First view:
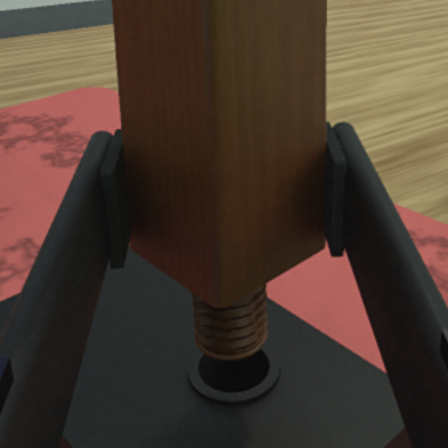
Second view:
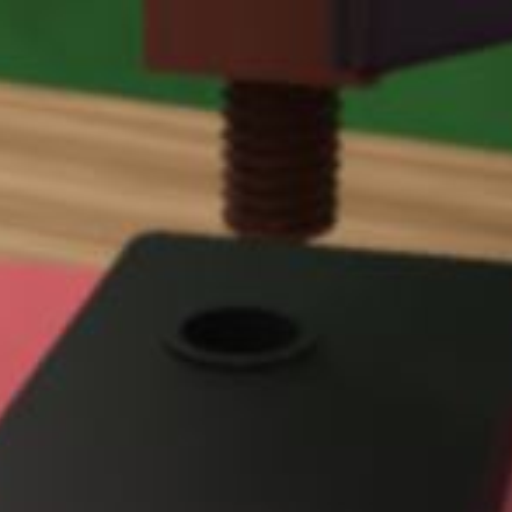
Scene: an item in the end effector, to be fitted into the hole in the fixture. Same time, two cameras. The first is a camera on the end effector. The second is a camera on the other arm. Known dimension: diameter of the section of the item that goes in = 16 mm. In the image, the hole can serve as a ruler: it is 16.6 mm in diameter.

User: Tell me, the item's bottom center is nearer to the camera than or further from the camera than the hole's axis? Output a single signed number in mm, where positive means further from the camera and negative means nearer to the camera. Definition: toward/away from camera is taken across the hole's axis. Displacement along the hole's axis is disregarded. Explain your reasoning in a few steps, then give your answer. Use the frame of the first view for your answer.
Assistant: The first view: bottom at (231, 336), hole at (234, 365)
The second view: bottom at (279, 223), hole at (240, 330)
Let g be the gap along the axis, d the offset away from the first view's camera, and s the offset to the right in the first view
s ≈ -0.5 mm
In the first view it looks 5.9 mm out along the axis: 0.74 g + 0.67 d = 5.9
In the second view it looks 13.7 mm out along the axis: 0.92 g - 0.23 d + 0.31 s = 13.7
Solving: g = 13.5 mm, d = -6.1 mm
Answer: -6.1
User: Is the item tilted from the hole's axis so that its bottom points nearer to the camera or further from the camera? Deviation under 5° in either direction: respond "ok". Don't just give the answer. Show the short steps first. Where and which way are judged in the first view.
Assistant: Bottom at (231, 336)
50 mm back along its center line: (223, 120)
If it were straight, that would be at (225, 121)
The difference has a component of 0.4 px further from the camera
At about 1.97 px/mm, that's 0.4 / 1.97 = 0.2 mm
Its top leans asin(0.2 / 50) = 0° that way
Answer: ok
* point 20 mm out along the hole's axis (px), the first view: (232, 293)
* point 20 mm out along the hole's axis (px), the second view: (240, 182)
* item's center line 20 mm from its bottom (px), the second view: (282, 66)
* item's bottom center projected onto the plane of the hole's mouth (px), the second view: (278, 320)
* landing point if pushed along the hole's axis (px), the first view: (232, 385)
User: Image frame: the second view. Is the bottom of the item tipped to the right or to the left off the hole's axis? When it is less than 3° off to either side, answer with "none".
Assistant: none
